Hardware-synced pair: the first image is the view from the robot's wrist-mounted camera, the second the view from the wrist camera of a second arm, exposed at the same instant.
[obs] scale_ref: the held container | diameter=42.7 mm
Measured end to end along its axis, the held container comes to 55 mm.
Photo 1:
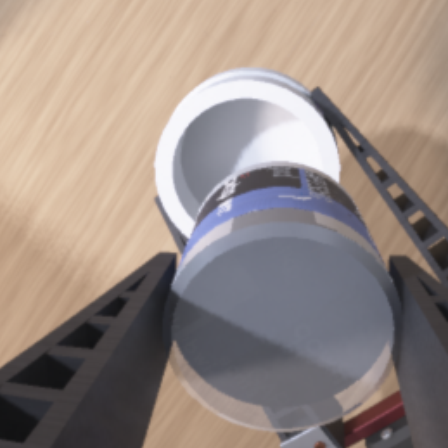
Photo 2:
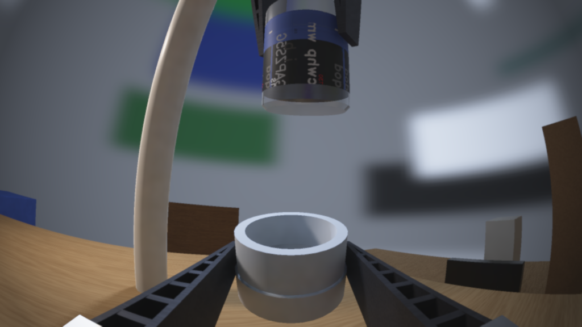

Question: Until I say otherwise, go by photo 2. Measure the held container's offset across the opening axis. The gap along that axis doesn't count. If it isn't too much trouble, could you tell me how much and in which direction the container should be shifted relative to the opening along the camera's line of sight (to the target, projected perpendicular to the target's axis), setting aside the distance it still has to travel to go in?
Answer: 8.9 mm away from the camera
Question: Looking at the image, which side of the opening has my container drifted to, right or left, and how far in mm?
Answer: Right, 7.5 mm
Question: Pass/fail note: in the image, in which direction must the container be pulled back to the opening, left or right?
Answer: Left
